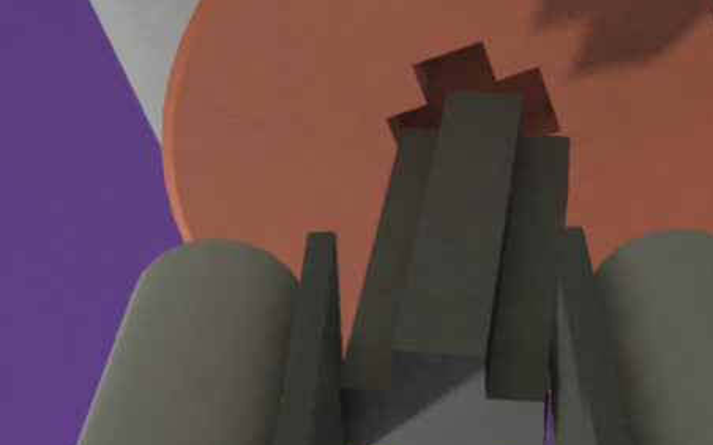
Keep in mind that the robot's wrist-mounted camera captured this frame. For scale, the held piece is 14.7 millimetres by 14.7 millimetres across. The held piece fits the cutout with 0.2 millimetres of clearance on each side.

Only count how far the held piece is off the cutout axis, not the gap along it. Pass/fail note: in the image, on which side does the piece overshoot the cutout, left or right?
Right
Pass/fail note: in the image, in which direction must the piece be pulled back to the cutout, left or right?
Left
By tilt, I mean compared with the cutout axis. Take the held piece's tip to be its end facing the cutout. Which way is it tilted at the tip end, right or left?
right
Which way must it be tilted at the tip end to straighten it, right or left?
left
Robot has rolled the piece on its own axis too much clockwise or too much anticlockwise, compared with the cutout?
clockwise
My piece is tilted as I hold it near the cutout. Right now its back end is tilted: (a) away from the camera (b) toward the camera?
a
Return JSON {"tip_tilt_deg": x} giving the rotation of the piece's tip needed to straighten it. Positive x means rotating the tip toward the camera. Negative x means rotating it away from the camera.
{"tip_tilt_deg": -12}
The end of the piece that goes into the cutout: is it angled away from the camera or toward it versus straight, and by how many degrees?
Toward the camera, 12°
